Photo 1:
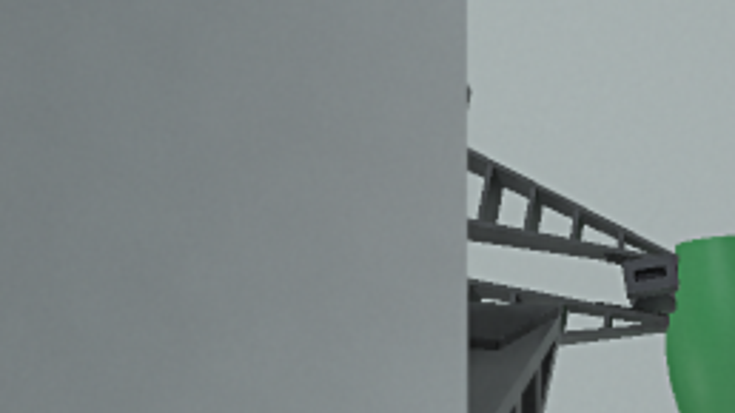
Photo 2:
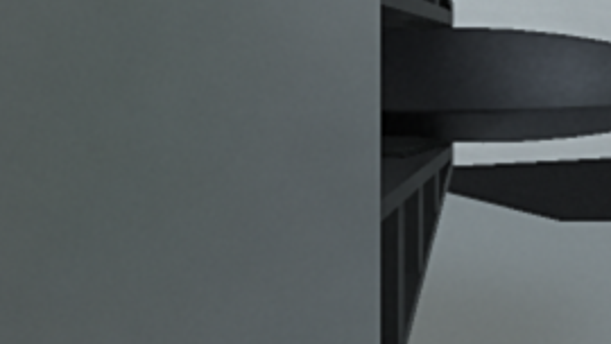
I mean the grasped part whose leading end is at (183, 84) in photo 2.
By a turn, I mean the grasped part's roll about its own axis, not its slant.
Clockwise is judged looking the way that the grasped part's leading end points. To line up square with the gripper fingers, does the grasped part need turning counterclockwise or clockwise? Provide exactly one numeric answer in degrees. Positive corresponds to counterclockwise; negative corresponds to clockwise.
+19
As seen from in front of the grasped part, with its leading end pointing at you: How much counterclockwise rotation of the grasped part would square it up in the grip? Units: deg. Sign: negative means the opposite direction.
-19
